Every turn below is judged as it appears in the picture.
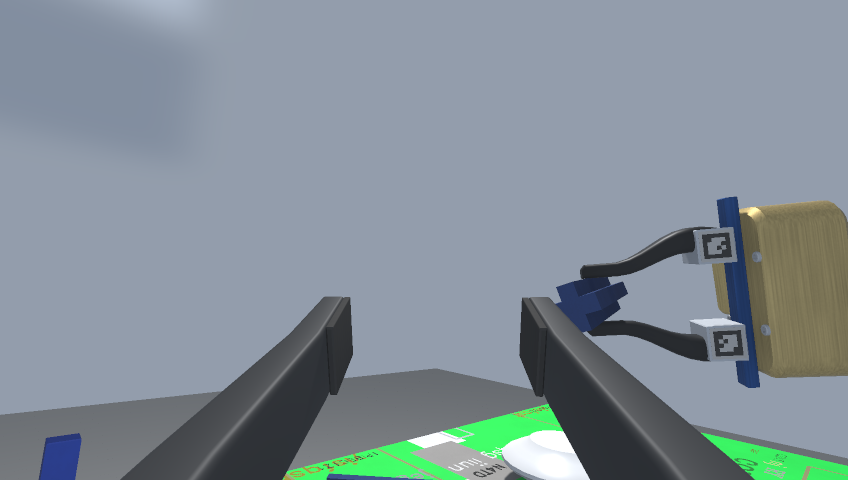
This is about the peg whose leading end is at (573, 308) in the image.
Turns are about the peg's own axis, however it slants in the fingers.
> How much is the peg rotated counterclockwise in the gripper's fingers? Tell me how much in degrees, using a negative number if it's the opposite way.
16
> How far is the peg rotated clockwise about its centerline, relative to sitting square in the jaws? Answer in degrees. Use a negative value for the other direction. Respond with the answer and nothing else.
-16
